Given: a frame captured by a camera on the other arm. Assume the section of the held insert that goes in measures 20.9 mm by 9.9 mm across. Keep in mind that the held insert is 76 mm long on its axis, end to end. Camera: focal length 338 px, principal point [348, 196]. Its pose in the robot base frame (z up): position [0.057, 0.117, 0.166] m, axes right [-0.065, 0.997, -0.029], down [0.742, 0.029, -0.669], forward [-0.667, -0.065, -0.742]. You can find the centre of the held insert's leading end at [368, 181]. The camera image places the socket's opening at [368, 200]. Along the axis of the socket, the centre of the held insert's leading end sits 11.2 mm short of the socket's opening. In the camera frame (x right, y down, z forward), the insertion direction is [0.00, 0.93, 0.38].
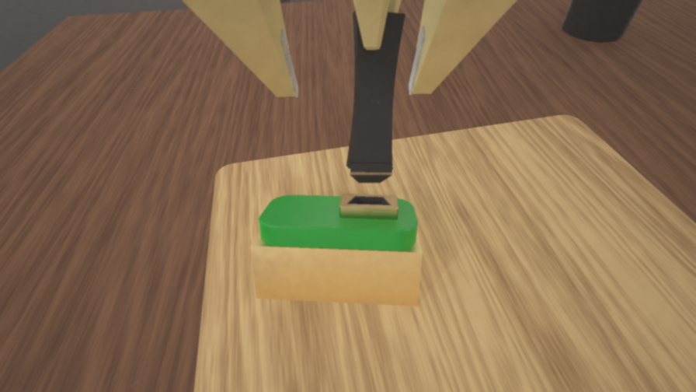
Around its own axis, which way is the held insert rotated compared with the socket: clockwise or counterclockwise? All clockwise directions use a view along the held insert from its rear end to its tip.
counterclockwise
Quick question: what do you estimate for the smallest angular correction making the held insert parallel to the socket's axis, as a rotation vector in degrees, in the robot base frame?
[2, 7, 1]
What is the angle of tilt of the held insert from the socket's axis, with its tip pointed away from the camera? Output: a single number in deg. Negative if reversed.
-7
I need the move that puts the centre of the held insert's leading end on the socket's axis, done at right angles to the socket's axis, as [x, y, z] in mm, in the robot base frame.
[-2.3, 0.5, -1.1]
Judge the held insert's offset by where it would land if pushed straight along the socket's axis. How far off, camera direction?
2.6 mm too close to the camera.
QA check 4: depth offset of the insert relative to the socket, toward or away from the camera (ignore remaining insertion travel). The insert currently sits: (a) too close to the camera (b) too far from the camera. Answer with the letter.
a
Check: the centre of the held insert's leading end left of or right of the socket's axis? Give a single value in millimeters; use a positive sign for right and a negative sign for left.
-0.6
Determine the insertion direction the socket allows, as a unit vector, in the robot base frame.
[0.44, 0.00, -0.90]
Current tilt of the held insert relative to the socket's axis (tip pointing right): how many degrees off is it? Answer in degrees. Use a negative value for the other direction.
-2
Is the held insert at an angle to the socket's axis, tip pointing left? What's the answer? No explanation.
yes
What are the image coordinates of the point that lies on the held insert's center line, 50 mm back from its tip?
[374, 76]
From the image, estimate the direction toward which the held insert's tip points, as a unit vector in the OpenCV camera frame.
[-0.04, 0.96, 0.27]
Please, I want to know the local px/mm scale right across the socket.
1.9
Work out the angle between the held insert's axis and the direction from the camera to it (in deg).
77 degrees
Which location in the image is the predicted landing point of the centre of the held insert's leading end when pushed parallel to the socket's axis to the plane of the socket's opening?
[367, 202]
